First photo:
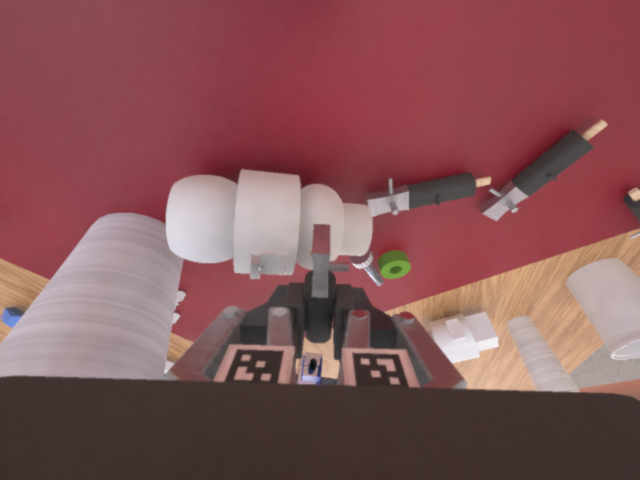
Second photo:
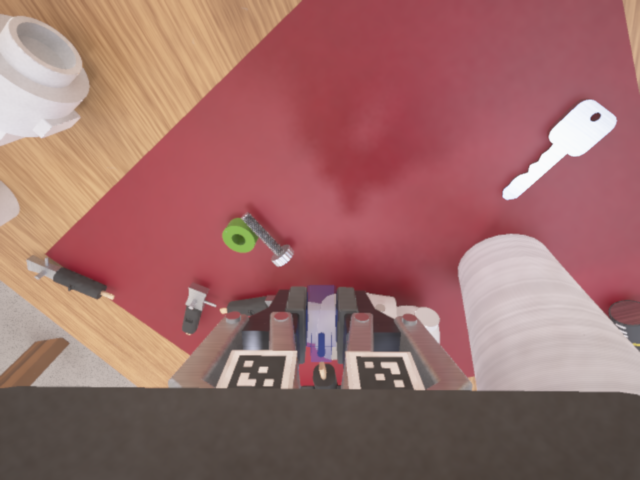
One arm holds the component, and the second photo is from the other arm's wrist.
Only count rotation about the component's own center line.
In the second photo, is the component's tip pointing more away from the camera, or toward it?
Toward
